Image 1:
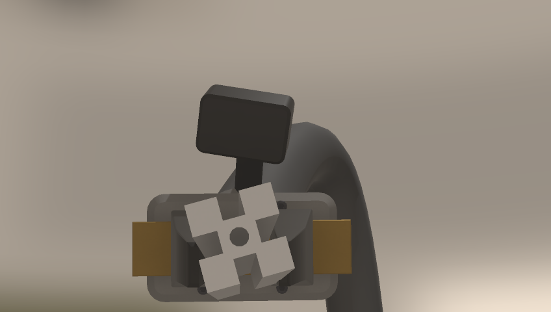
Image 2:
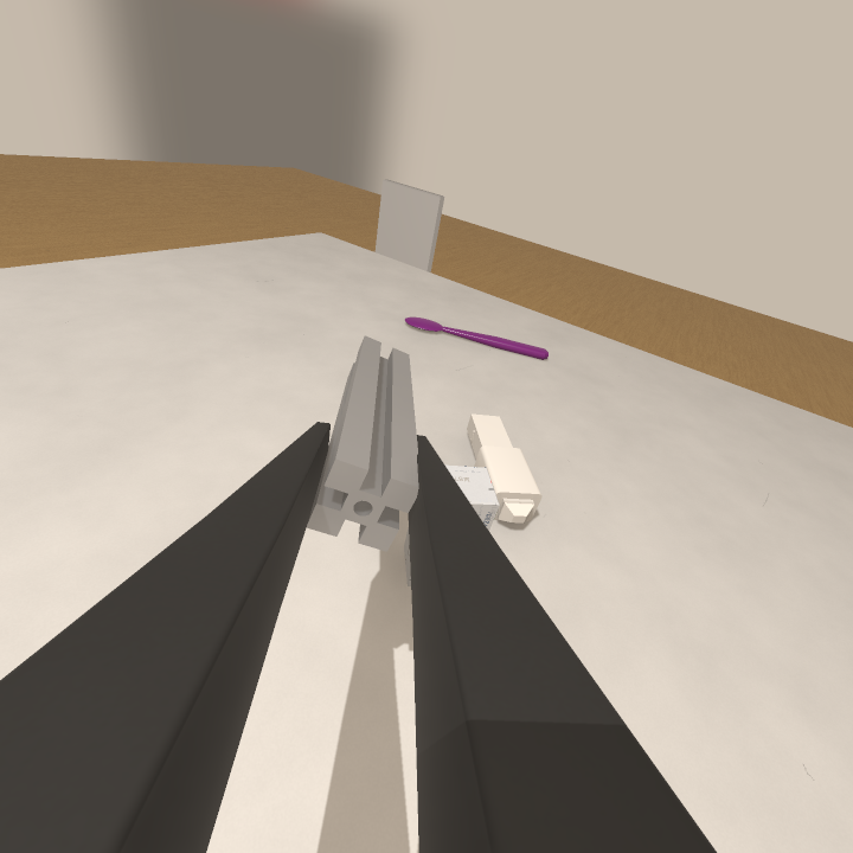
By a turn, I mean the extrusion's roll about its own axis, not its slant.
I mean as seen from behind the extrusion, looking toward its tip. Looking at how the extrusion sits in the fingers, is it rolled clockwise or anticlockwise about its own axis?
clockwise

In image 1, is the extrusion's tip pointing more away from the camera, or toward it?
toward

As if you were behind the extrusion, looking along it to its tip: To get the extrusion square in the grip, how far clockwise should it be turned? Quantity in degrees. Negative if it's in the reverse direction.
-15.0

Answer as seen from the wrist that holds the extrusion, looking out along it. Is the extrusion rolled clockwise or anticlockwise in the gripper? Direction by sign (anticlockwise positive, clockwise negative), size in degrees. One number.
-15.0
